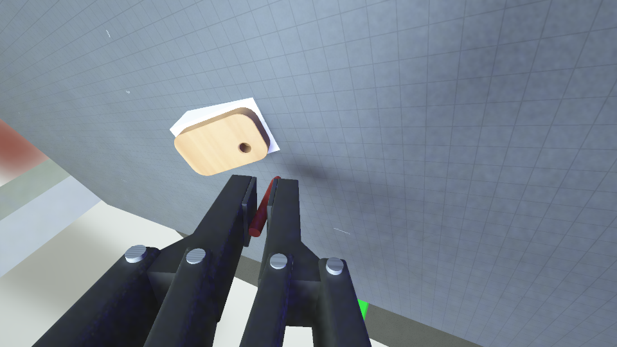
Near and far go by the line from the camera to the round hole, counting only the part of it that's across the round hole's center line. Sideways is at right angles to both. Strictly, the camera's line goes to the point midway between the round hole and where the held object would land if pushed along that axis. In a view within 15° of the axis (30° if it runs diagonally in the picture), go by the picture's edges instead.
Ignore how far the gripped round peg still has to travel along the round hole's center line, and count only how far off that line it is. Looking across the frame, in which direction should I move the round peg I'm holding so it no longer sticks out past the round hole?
To the left.
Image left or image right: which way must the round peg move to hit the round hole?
Image left
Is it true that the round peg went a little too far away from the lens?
Yes
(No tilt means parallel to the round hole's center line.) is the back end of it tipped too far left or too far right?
left
